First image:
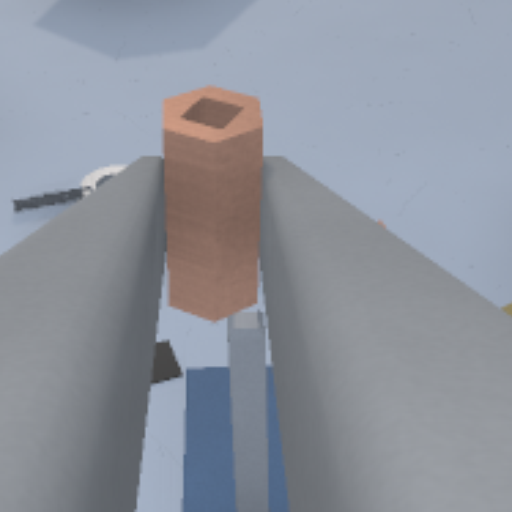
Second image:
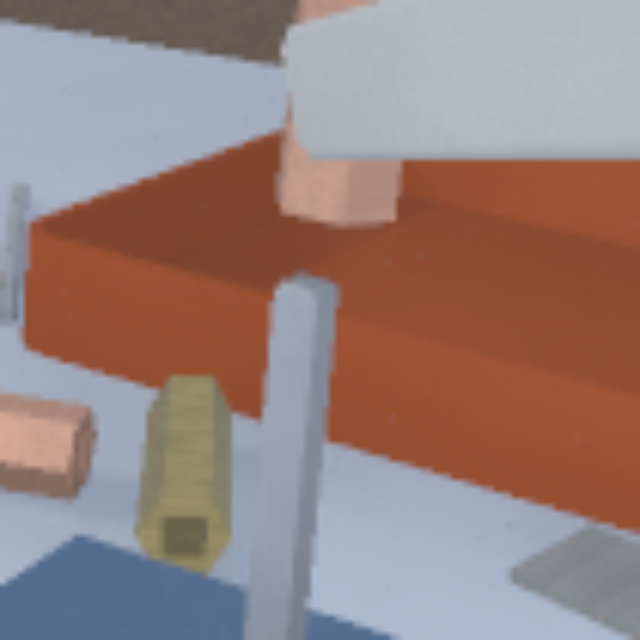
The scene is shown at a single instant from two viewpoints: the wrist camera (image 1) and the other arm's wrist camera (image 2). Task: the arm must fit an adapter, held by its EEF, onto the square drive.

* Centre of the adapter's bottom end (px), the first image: [212, 289]
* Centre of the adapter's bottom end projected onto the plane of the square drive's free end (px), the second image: [325, 301]
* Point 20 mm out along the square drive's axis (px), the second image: [321, 126]
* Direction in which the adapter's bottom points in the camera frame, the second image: [-0.12, 0.97, 0.19]
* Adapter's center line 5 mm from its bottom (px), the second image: [339, 168]
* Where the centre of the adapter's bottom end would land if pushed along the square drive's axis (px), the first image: [215, 343]
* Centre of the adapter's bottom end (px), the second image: [334, 209]
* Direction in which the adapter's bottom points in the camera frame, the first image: [-0.01, 0.84, 0.54]
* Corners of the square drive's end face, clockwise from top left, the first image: [230, 310], [260, 309], [262, 330], [230, 331]
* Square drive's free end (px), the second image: [307, 281]
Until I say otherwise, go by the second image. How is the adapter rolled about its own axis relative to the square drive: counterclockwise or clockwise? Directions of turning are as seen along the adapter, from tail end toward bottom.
Clockwise
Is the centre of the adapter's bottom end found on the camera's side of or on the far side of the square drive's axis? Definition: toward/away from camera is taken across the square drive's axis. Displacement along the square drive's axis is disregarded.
Camera's side
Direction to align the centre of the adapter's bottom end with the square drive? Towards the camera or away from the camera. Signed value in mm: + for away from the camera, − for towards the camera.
+6.9
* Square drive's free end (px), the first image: [245, 320]
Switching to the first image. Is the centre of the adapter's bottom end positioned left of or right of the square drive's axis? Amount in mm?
Left, 5.2 mm
